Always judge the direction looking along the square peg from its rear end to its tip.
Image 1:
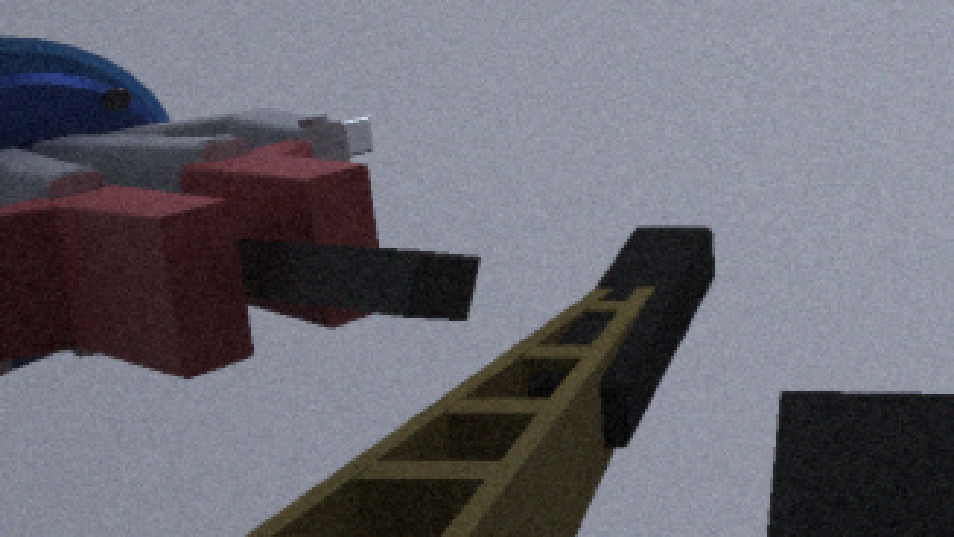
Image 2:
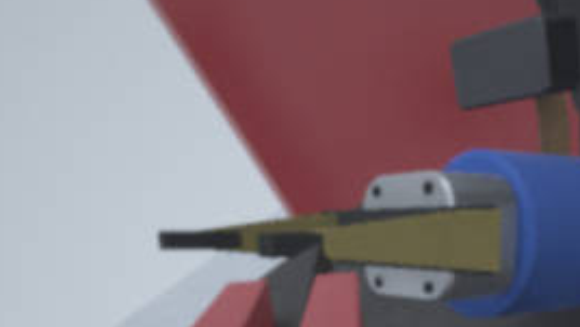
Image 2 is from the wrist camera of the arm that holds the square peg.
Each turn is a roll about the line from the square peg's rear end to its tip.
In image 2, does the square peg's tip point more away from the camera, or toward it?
Away

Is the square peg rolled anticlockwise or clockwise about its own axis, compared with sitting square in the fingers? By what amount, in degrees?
Anticlockwise, 24 deg

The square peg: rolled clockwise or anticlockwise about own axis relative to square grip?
Anticlockwise
